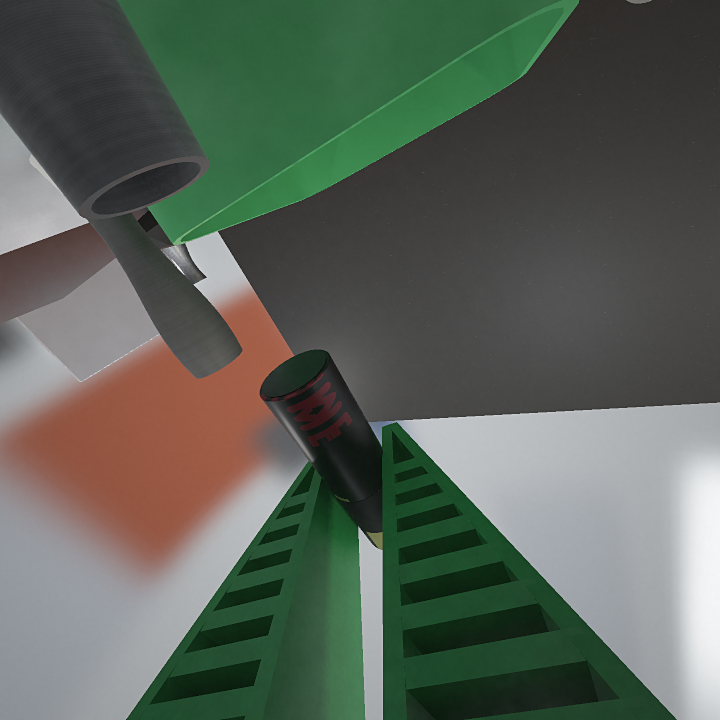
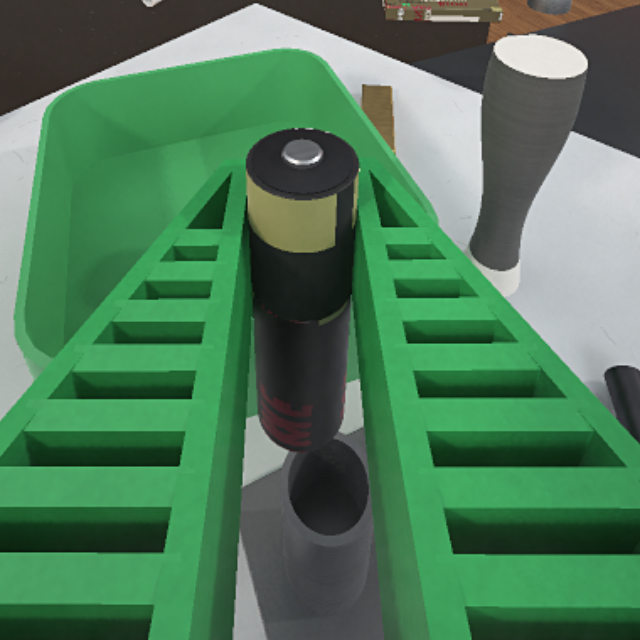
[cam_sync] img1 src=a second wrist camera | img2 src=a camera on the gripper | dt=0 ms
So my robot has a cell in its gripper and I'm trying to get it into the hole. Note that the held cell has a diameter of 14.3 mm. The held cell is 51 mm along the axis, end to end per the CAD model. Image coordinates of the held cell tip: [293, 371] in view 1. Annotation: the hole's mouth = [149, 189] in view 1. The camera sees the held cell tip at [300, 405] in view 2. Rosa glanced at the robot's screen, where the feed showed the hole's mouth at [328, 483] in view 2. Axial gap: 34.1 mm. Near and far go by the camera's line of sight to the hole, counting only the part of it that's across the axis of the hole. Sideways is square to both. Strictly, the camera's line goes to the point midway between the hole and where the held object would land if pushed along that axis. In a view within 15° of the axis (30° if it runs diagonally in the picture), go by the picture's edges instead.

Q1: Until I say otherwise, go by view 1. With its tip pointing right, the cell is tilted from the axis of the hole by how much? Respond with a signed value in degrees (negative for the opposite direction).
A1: -1

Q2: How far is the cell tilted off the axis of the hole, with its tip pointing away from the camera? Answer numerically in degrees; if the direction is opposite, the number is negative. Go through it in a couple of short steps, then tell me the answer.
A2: If it were straight, the cell would be seen about 111° from end-on
It's seen about 114° from end-on
Its rear end leans 114 - 111 = 3° farther from the camera, so its tip points closer to the camera
=> -3

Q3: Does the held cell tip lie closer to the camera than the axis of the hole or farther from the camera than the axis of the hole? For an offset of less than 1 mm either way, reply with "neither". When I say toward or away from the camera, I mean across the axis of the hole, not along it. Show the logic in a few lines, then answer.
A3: View 1: tip at [293, 371], hole at [149, 189]
View 2: tip at [300, 405], hole at [328, 483]
Let g be the gap along the axis, d the offset away from view 1's camera, and s the offset to the right in view 1
s ≈ 3.2 mm
In view 1 it looks 32.1 mm out along the axis: 0.97 g + 0.22 d - 0.01 s = 32.1
In view 2 it looks 9.5 mm out along the axis: 0.37 g + 0.86 d + 0.34 s = 9.5
Solving: g = 34.2 mm, d = -5.0 mm
=> closer
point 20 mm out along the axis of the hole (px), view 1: [230, 309]
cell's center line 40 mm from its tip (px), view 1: [377, 499]
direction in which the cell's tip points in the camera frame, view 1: [-0.40, -0.78, -0.48]
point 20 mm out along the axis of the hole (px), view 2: [329, 430]
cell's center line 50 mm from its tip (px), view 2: [302, 158]
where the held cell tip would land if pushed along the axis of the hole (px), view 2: [302, 501]
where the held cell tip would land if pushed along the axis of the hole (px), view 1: [166, 171]

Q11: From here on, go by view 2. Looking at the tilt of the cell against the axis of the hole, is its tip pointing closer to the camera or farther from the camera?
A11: closer
